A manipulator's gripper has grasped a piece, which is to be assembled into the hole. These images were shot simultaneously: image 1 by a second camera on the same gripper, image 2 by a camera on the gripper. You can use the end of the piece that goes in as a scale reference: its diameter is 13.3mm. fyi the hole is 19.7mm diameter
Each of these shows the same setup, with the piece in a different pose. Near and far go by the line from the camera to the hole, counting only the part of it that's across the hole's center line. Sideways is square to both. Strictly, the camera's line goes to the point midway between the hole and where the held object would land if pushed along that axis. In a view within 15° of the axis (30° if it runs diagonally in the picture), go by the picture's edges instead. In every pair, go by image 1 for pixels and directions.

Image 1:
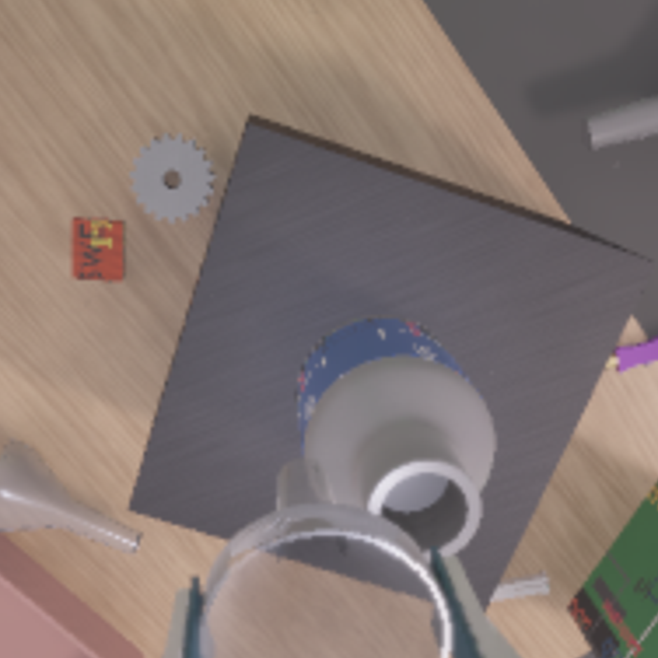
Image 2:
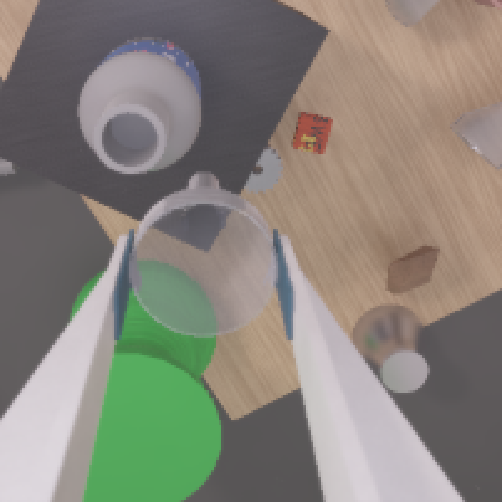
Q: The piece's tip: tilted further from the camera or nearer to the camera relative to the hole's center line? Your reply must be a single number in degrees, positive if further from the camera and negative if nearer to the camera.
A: 0
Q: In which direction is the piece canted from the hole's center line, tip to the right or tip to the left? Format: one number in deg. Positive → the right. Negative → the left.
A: 0
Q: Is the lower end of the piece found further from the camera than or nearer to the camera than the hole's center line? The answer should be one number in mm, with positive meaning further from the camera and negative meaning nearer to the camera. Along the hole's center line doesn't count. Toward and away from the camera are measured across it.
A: -18
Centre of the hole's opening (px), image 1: [424, 513]

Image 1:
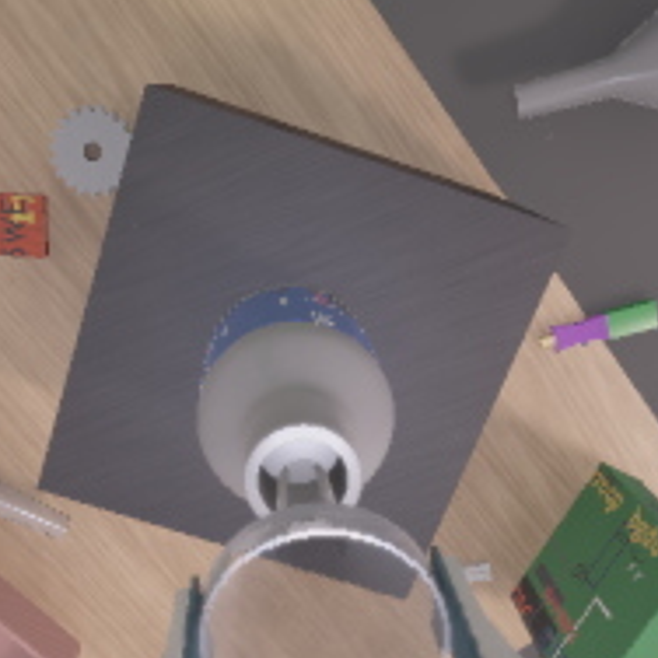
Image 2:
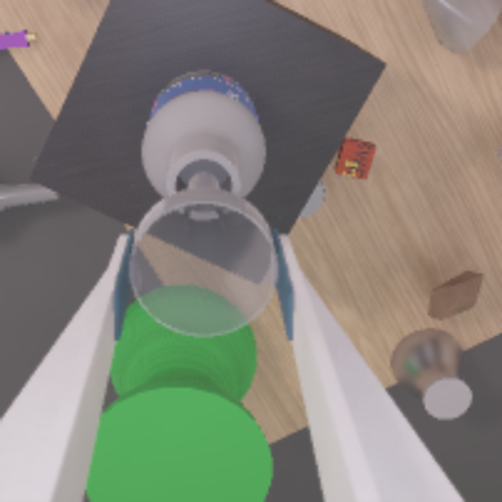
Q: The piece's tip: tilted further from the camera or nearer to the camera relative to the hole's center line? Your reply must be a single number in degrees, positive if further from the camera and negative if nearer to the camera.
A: 0
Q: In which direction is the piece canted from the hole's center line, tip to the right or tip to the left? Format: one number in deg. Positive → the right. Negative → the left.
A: 0
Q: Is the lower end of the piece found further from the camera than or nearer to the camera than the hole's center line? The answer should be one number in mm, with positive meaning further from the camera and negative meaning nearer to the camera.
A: 0
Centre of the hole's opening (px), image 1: [302, 480]

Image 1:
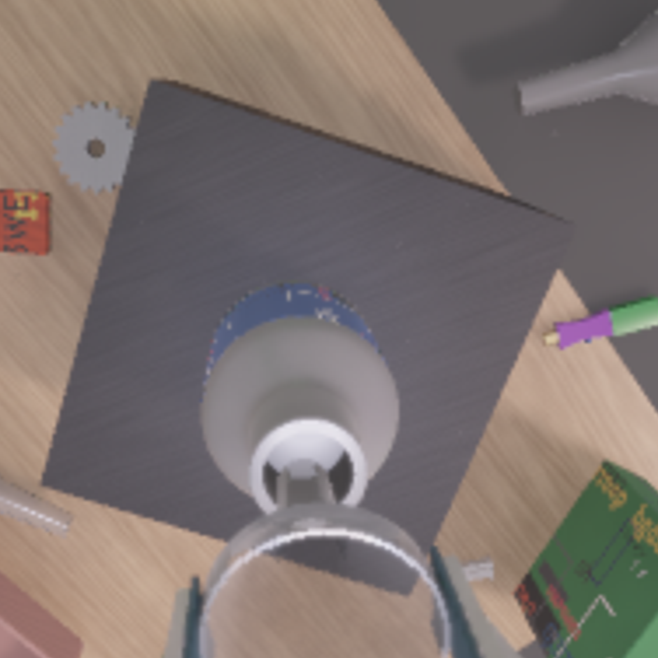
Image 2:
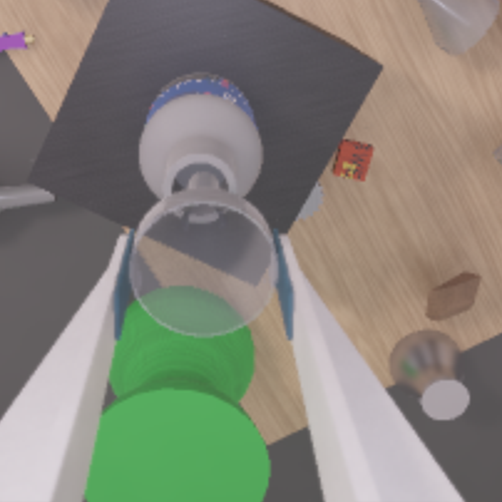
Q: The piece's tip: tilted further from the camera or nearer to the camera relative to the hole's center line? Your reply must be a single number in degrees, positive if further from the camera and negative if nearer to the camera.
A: 0
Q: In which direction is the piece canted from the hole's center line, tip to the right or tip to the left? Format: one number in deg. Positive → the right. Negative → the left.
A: 0
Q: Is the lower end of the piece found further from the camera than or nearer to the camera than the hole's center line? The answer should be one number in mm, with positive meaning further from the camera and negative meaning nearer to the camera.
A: 1
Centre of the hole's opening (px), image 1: [308, 475]

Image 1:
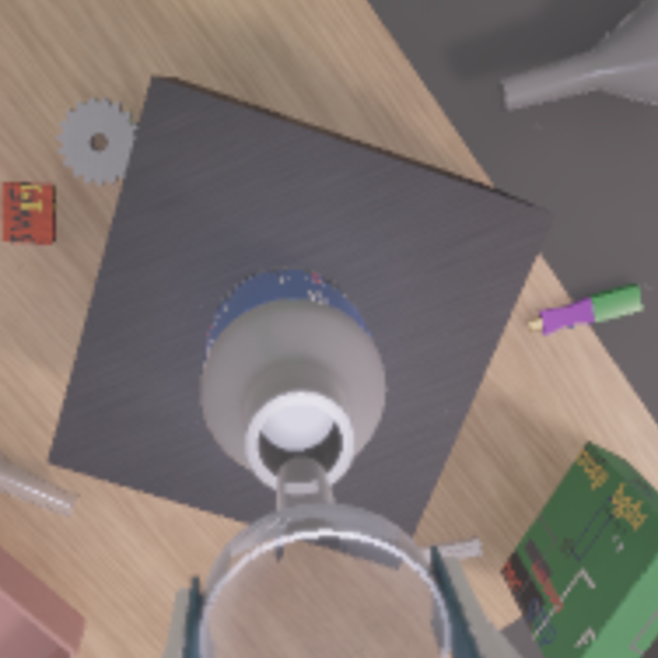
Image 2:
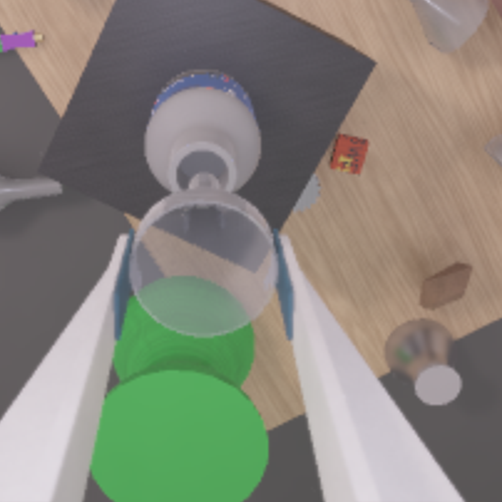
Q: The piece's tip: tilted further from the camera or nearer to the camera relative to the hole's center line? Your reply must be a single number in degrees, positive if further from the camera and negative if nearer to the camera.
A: 0
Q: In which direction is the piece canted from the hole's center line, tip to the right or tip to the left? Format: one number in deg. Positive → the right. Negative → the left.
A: 0
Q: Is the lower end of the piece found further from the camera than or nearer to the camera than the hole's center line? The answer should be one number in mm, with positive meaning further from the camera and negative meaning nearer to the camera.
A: 2
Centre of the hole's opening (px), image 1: [300, 444]

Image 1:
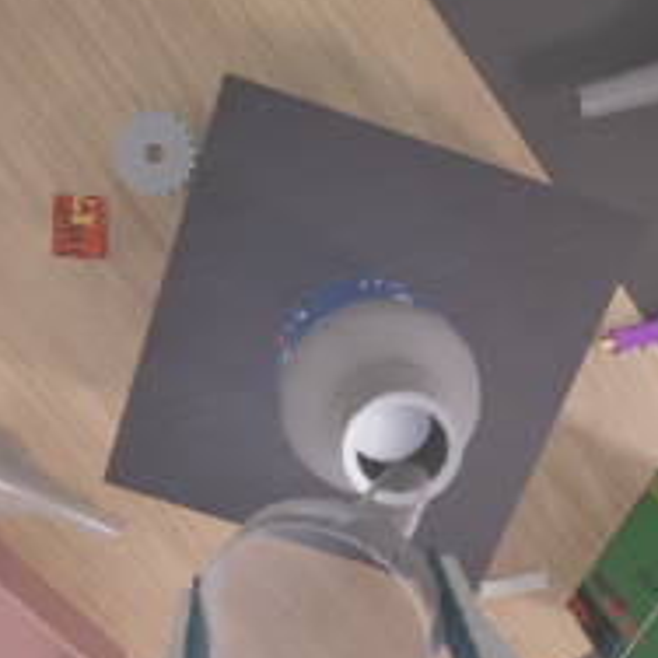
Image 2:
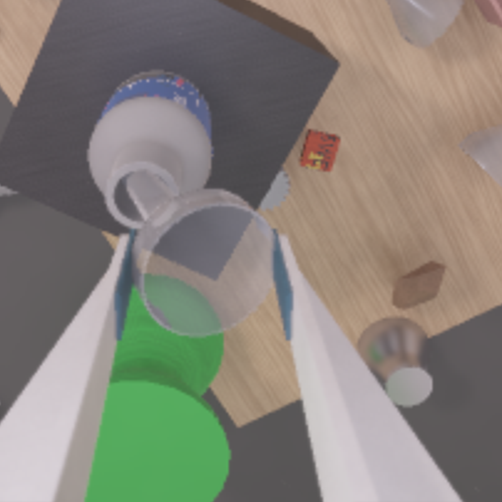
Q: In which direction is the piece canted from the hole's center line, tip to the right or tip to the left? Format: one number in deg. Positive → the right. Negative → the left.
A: 20
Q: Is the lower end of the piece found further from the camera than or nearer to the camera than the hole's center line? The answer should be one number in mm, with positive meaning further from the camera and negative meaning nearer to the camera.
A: 6
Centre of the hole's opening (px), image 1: [402, 450]
